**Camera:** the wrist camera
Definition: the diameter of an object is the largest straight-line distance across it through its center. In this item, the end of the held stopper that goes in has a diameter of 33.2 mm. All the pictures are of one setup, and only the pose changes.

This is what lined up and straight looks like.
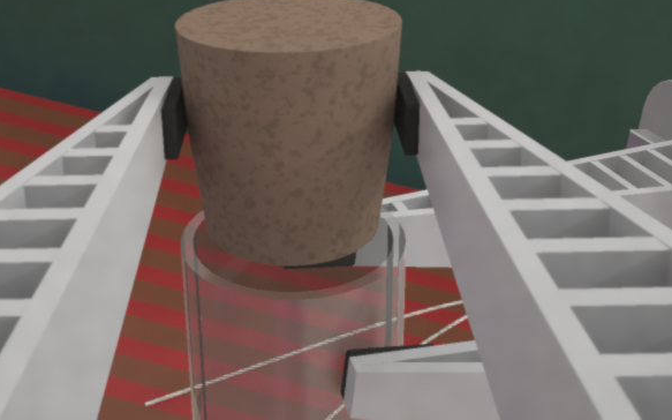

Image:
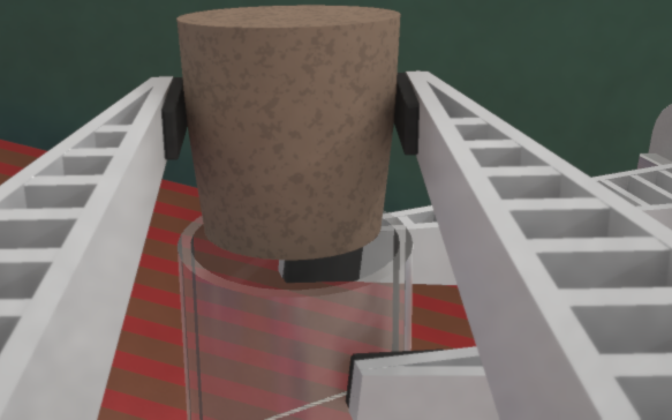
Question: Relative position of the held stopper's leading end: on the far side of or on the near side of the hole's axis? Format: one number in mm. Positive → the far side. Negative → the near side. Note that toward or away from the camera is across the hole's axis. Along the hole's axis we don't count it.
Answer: 2.0
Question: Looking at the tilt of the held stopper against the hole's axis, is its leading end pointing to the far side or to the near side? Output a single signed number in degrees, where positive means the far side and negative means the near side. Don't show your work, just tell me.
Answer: -4.5
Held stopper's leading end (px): (292, 226)
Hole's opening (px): (294, 238)

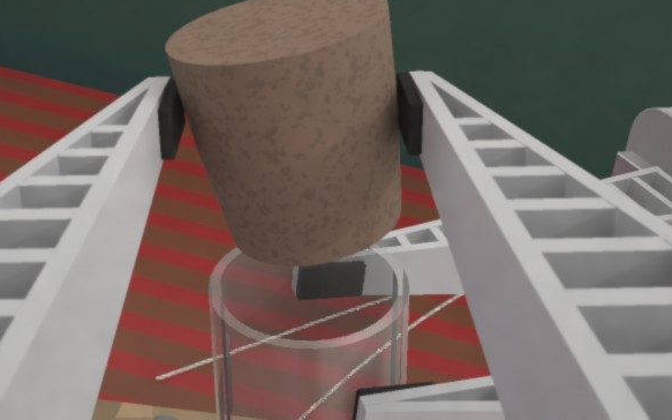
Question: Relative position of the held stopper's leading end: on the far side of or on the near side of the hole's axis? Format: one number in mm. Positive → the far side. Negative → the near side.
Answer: -10.7
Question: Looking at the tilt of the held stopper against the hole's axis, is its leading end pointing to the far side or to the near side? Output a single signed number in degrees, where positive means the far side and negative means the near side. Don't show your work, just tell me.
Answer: -0.8
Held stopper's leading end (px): (315, 216)
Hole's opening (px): (308, 282)

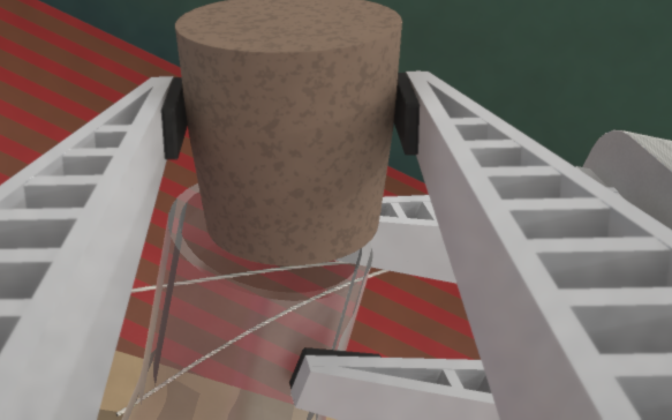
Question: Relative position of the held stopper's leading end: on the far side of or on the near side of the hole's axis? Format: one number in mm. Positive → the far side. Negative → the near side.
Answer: -9.0
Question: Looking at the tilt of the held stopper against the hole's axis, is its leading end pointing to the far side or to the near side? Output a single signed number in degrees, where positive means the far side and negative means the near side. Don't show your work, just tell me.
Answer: -3.7
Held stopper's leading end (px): (292, 220)
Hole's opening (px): (271, 231)

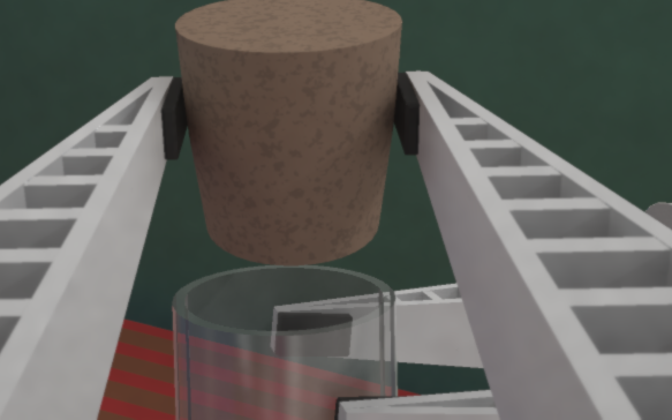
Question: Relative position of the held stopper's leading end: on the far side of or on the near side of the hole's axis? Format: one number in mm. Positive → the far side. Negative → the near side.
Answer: -1.5
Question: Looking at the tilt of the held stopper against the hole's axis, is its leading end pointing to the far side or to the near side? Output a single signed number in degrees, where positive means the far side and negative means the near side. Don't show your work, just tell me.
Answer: 15.5
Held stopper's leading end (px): (292, 220)
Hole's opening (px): (283, 295)

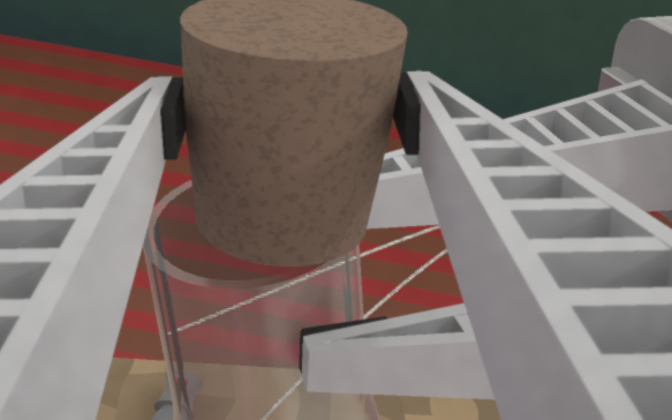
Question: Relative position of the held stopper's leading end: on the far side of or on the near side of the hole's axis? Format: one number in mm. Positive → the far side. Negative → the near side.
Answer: -5.1
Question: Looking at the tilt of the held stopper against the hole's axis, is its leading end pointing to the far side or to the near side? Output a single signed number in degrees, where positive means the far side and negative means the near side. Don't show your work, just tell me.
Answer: -2.6
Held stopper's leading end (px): (281, 217)
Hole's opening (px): (249, 219)

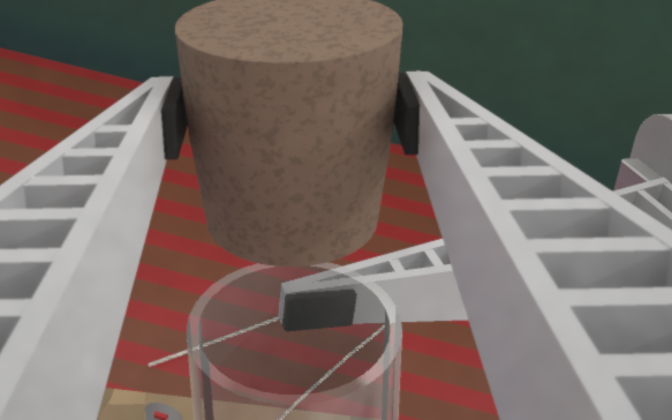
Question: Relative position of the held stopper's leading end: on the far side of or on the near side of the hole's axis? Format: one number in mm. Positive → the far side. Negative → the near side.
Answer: 2.4
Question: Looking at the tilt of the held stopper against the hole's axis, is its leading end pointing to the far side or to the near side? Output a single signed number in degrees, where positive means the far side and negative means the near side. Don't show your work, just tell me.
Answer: -1.6
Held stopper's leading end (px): (292, 217)
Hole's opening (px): (293, 323)
